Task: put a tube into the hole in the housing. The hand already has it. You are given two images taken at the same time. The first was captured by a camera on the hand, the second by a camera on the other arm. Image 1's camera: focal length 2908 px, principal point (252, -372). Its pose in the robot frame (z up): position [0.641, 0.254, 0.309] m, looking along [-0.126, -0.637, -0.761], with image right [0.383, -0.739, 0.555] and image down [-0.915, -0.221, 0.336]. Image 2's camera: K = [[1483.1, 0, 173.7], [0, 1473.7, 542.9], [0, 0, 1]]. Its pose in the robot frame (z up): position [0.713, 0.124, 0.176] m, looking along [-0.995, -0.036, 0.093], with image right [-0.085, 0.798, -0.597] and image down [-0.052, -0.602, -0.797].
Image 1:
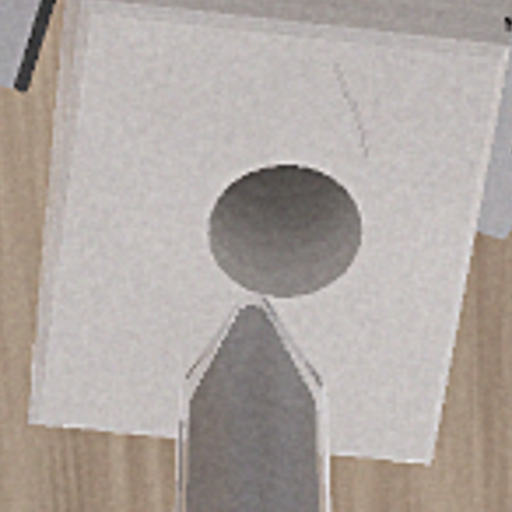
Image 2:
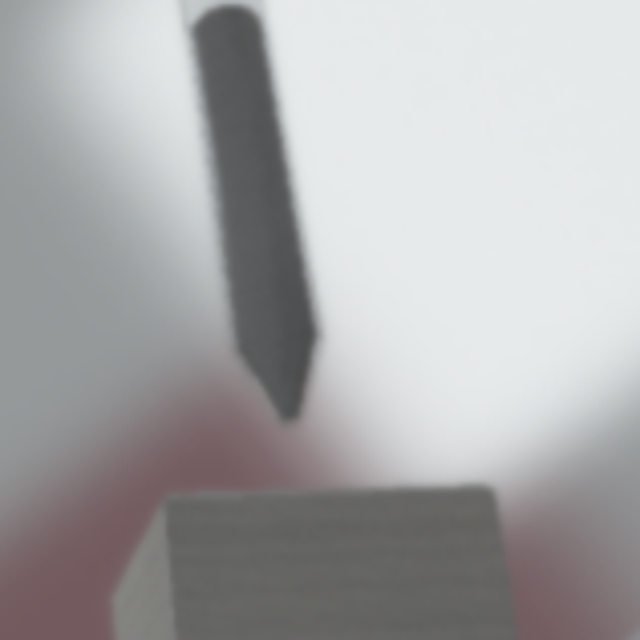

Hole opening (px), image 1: (285, 231)
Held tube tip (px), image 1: (252, 307)
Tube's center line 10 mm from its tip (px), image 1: (252, 429)
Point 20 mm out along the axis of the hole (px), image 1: (294, 426)
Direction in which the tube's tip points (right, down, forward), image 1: [0.00, -0.49, 0.87]
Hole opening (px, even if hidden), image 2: (273, 538)
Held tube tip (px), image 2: (290, 423)
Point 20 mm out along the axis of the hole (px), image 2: (250, 327)
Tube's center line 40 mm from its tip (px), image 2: (233, 72)
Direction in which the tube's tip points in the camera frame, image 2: [0.11, 0.91, -0.40]
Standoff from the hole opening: 0.0103 m
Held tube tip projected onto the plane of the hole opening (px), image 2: (303, 533)
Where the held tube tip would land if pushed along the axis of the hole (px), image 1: (249, 213)

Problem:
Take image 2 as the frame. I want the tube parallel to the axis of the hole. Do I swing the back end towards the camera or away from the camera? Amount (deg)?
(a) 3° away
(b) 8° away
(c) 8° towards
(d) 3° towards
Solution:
c

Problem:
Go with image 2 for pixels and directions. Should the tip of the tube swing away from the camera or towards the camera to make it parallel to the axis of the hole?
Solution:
Away
